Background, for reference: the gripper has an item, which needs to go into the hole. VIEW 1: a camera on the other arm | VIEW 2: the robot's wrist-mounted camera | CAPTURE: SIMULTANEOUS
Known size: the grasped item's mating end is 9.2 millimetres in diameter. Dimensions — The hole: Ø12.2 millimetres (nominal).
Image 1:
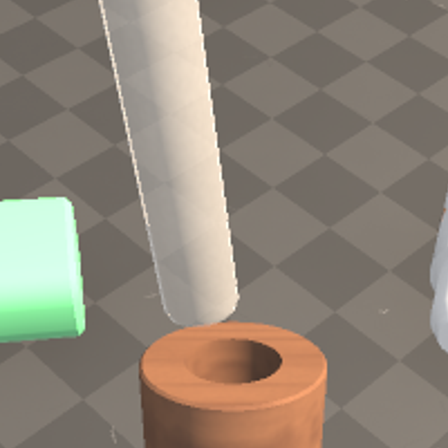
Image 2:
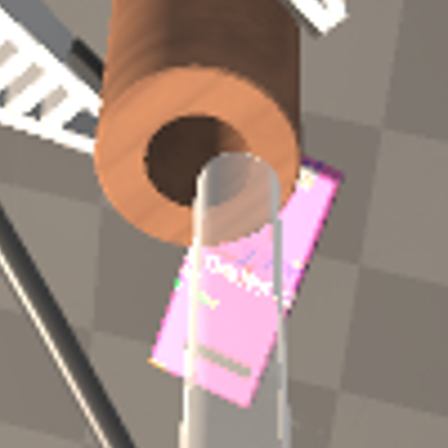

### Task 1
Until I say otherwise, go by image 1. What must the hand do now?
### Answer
Tilt the item's tail end 7° right and 8° farther from the camera, pivoting on its tip. Shift the item 3.7 mm right and 2.7 mm closer to the camera. Then guide it straight in.
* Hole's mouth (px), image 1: (232, 360)
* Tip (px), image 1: (202, 308)
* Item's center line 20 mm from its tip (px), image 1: (173, 142)
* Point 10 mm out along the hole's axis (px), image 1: (232, 282)
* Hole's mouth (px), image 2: (198, 162)
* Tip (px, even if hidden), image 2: (238, 188)
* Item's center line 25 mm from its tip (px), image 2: (237, 291)
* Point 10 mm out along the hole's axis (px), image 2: (195, 214)
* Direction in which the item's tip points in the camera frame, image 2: [0.00, -0.62, 0.79]
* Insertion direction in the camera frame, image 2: [0.01, -0.75, 0.66]
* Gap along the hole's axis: 5.7 mm
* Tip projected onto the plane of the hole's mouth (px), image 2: (238, 159)
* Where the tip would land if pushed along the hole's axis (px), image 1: (203, 350)
